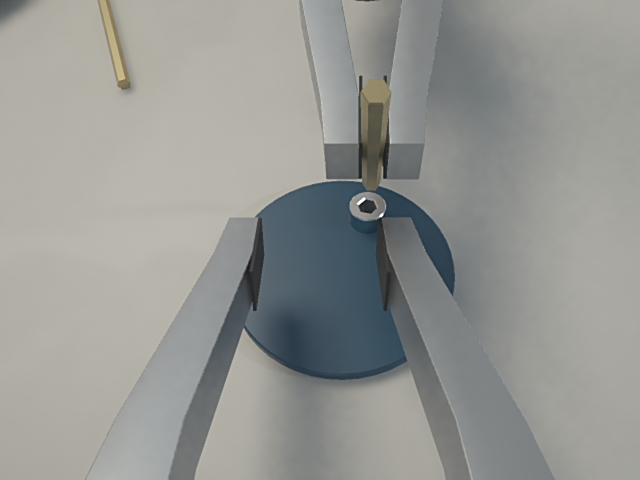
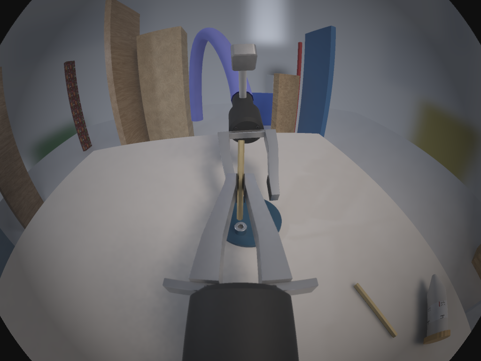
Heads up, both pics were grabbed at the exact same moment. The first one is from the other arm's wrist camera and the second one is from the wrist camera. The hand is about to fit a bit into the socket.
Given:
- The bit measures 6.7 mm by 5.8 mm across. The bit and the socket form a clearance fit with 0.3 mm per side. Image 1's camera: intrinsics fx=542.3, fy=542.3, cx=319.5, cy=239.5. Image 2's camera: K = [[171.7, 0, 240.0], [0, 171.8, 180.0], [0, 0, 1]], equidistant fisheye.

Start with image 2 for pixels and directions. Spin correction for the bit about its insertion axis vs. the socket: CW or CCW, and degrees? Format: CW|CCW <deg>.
CW 13

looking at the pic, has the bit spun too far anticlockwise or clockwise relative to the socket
anticlockwise

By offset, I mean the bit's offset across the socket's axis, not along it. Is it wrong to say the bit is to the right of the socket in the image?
Yes

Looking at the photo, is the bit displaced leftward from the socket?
Yes

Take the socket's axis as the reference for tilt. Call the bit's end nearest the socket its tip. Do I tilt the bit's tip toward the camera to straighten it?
No.

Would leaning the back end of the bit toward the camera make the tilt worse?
No

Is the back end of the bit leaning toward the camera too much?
No
